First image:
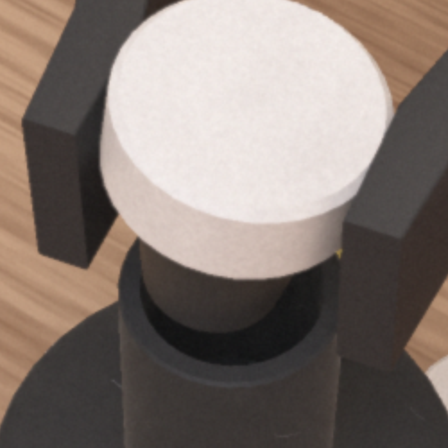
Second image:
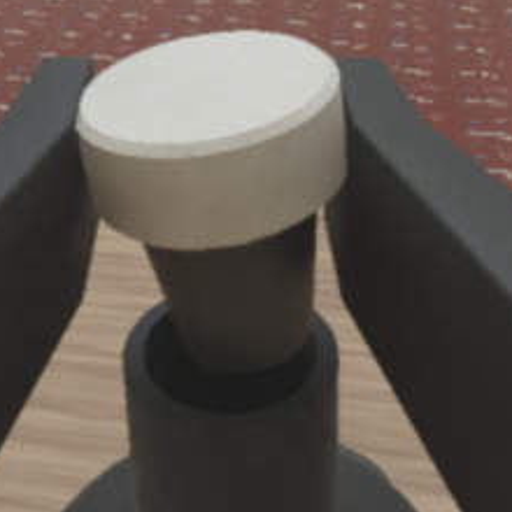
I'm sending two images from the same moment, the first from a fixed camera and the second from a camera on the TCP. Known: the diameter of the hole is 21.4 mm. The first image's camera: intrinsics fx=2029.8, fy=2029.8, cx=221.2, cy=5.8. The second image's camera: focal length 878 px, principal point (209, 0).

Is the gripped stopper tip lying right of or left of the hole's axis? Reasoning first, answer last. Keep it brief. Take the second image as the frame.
Leading end at (247, 323), hole at (230, 347)
Gap along the axis ≈ 2.8 mm
Pushed straight in, it lands at (247, 342)
Its miss has a component of 17.6 px right
Scale that way ≈ 8.13 px/mm
Offset = 17.6 / 8.13 = 2.2 mm
Answer: right
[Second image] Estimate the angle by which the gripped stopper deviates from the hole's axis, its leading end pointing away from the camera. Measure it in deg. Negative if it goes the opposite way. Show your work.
If it were straight, the gripped stopper would be seen about 51° from end-on
It's seen about 51° from end-on
Its upper end leans 51 - 51 = 0°
Answer: 0
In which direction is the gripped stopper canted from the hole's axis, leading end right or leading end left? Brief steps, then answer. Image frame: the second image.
Leading end at (247, 323)
30 mm back along its center line: (208, 104)
If it were straight, that would be at (241, 100)
The difference has a component of 33.2 px left
At about 8.99 px/mm, that's 33.2 / 8.99 = 3.7 mm
Its upper end leans asin(3.7 / 30) = 7° that way, so its leading end points right
Answer: right
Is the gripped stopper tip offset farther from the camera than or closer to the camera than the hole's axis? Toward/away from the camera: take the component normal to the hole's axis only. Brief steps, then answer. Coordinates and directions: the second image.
The second image: leading end at (247, 323), hole at (230, 347)
The first image: leading end at (213, 270), hole at (232, 286)
Let g be the gap along the axis, d the offset away from the second image's camera, and s the offset to the right in the second image
s ≈ 2.2 mm
In the second image it looks 2.6 mm out along the axis: 0.76 g + 0.65 d - 0.01 s = 2.6
In the first image it looks 1.7 mm out along the axis: 0.56 g - 0.77 d + 0.31 s = 1.7
Solving: g = 2.8 mm, d = 0.7 mm
Answer: farther
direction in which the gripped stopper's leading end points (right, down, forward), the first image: [-0.13, 0.64, 0.76]
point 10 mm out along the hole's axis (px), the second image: (227, 278)
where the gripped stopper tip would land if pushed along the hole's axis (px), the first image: (212, 284)
